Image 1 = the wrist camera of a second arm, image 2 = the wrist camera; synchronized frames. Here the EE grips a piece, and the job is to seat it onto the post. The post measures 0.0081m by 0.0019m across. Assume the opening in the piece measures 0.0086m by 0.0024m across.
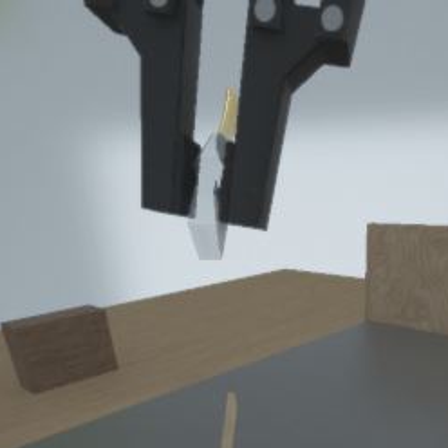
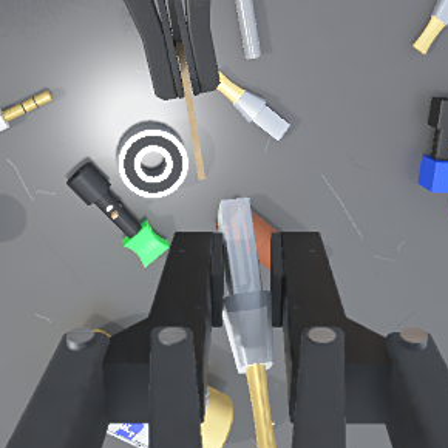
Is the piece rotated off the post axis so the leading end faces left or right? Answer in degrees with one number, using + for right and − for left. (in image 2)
+2
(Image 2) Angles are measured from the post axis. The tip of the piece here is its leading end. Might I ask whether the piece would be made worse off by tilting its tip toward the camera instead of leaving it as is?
No
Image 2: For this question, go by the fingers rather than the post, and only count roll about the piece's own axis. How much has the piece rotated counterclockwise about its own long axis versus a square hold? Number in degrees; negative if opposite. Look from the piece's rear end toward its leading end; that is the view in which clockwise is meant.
-5
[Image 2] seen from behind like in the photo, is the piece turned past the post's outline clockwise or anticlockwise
clockwise
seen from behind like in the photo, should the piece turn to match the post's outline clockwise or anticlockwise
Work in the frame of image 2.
anticlockwise
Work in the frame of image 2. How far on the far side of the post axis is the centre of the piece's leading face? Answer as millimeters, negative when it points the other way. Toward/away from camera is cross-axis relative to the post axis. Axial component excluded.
-39.1
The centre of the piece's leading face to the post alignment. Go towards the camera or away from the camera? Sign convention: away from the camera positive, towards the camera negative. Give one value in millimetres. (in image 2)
+39.1
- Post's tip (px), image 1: [232, 399]
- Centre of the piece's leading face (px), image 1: [205, 243]
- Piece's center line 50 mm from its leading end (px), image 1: [229, 118]
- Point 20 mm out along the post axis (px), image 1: [238, 348]
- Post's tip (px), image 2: [201, 175]
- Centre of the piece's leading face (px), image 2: [232, 208]
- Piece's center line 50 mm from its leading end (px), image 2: [265, 439]
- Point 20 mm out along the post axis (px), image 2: [212, 244]
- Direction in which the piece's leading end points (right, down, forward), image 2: [-0.14, -0.95, 0.30]
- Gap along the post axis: 22.0 mm
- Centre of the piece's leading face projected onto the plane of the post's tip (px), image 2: [217, 116]
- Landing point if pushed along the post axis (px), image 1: [192, 307]
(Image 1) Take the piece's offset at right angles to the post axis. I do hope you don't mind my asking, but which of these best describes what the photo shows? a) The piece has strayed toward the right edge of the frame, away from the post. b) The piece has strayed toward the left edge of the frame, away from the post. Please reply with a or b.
b
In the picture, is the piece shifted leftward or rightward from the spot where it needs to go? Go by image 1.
It's shifted leftward.
